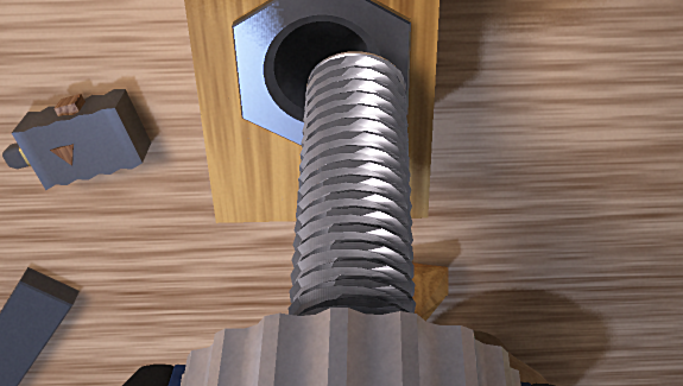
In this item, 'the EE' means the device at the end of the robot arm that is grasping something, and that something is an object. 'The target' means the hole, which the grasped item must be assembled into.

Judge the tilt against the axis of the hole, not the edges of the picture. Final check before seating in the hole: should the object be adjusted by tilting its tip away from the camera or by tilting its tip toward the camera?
It should be adjusted by tilting its tip 19° away from the camera.
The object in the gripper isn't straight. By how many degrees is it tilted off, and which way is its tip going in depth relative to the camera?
19°, tip toward the camera
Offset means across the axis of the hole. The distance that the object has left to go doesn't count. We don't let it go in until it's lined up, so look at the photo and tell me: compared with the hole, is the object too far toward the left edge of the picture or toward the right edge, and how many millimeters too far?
Toward the right edge, 6.5 mm
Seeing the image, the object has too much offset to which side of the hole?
The right
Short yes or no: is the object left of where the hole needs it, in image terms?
No
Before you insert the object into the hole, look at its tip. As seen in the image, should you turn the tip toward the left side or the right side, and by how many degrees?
The left side, 2 degrees
